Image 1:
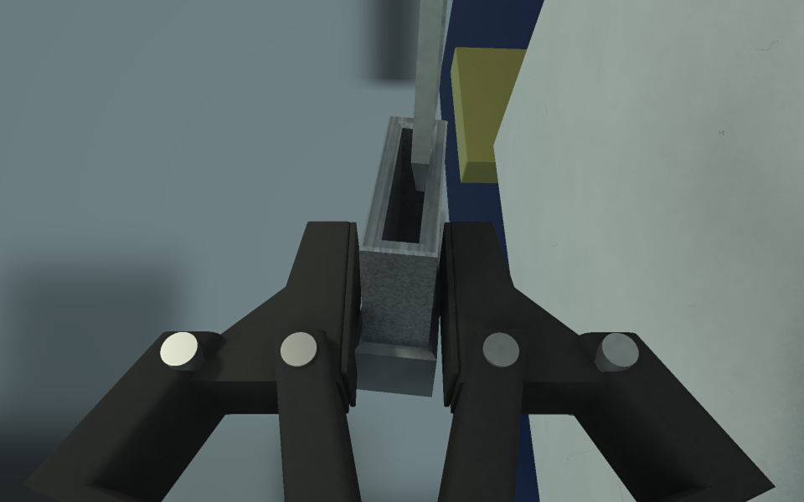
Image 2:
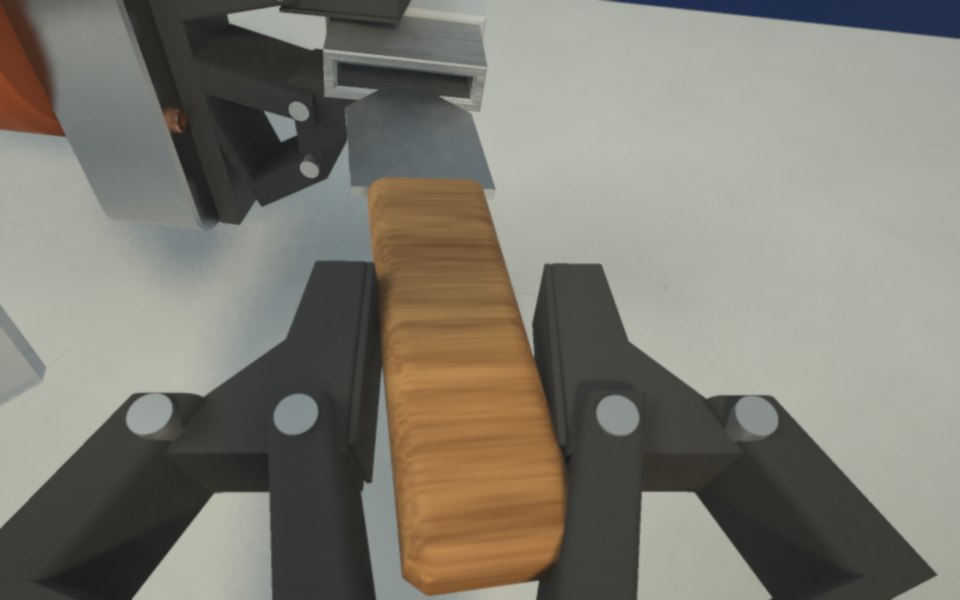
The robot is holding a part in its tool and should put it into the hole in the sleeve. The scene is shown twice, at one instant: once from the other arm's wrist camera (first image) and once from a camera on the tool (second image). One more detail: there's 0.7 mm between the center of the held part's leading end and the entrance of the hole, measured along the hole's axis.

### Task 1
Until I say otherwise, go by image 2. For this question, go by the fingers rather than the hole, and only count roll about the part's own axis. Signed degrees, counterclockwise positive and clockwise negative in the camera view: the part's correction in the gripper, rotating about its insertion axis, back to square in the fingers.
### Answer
8°
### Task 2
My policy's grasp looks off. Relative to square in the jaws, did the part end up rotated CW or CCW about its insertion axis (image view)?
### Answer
CW
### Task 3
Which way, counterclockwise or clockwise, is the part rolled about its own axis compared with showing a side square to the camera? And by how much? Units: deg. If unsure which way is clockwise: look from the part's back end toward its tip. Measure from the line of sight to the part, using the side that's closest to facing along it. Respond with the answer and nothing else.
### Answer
14° clockwise
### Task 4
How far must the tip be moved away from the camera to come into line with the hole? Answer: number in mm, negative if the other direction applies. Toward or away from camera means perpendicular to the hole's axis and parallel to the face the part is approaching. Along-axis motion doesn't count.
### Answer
-1.9
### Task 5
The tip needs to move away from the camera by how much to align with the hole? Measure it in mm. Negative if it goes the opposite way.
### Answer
-1.9
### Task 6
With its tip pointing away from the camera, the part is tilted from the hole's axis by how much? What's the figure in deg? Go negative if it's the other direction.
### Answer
-1
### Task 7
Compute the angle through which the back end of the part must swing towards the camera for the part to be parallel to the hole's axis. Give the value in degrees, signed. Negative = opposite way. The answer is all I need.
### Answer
1
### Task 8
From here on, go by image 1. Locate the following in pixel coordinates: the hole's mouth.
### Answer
(409, 174)
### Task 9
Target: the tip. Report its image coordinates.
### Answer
(423, 170)
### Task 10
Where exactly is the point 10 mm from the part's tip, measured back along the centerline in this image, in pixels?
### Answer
(428, 104)
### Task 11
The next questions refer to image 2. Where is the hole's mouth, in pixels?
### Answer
(405, 83)
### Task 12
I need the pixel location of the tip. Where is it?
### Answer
(405, 93)
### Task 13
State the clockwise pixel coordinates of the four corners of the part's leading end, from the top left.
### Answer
(378, 89), (432, 92), (432, 97), (378, 94)
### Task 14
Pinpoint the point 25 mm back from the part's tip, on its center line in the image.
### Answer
(419, 167)
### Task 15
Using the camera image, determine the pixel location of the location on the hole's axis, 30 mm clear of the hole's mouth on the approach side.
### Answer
(404, 171)
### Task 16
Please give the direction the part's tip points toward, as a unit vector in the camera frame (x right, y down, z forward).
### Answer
[-0.18, -0.73, 0.66]
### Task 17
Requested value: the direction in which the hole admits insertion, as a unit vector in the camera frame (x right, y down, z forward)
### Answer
[-0.08, -0.73, 0.68]
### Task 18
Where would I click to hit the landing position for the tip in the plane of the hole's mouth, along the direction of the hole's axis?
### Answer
(405, 92)
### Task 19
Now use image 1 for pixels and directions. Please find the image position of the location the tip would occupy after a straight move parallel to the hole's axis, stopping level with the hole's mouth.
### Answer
(423, 174)
